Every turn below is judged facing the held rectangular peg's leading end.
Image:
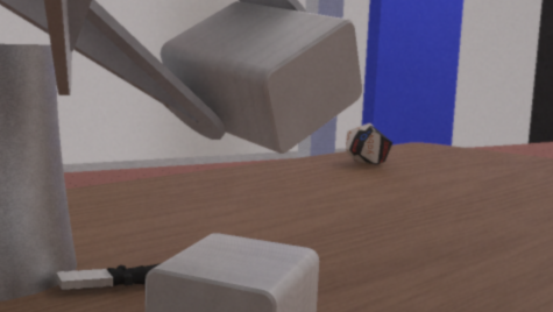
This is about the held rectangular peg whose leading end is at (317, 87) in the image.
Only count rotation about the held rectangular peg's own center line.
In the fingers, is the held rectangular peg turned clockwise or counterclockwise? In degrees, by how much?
21° clockwise
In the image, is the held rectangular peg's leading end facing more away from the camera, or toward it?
toward
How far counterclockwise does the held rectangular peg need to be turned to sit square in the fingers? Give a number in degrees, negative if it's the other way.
21
